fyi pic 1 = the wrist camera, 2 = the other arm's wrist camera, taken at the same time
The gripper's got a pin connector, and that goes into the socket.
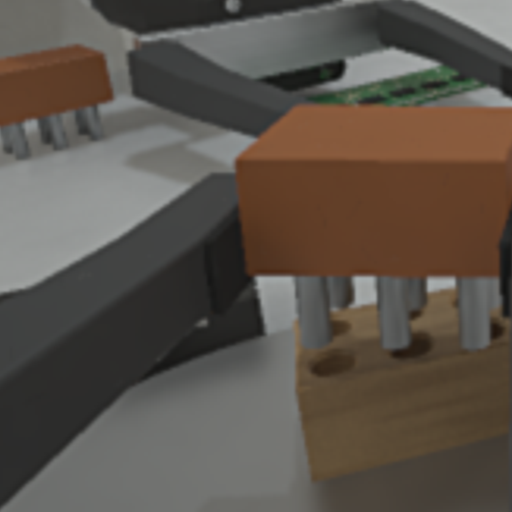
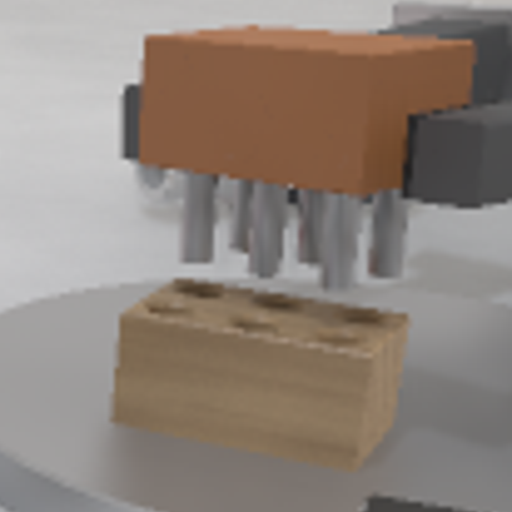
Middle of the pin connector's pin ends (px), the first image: [405, 321]
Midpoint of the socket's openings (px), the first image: [406, 327]
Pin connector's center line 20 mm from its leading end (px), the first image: [397, 205]
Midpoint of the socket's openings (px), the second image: [267, 312]
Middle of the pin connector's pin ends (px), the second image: [288, 267]
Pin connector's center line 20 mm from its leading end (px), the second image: [299, 127]
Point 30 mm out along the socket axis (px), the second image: [294, 98]
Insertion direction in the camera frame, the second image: [-0.04, 0.92, 0.39]
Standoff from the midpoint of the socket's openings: 5.1 mm
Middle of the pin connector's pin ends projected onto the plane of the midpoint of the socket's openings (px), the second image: [284, 301]
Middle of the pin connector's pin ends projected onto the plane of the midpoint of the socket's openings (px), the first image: [409, 349]

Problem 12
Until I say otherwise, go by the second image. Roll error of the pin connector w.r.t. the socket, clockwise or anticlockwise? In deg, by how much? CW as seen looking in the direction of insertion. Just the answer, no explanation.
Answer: 19° clockwise

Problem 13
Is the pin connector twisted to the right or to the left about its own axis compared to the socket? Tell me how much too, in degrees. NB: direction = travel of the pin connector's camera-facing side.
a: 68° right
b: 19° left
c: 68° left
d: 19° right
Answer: b

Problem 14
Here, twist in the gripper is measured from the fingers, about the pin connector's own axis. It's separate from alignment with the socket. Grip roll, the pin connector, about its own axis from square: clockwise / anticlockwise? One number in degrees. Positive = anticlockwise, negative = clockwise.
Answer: 0

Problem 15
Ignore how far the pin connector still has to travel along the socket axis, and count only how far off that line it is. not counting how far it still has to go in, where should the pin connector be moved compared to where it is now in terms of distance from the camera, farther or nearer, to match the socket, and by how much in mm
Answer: nearer, 6.9 mm

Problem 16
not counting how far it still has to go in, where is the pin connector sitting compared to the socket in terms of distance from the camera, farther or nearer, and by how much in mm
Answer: farther, 6.9 mm

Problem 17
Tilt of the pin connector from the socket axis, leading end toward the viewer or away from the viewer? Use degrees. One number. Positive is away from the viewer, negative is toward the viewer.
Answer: -2

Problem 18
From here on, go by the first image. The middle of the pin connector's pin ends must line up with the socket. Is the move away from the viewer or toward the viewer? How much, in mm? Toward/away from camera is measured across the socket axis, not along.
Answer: 7.3 mm away

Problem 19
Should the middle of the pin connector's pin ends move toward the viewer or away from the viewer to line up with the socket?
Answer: Away
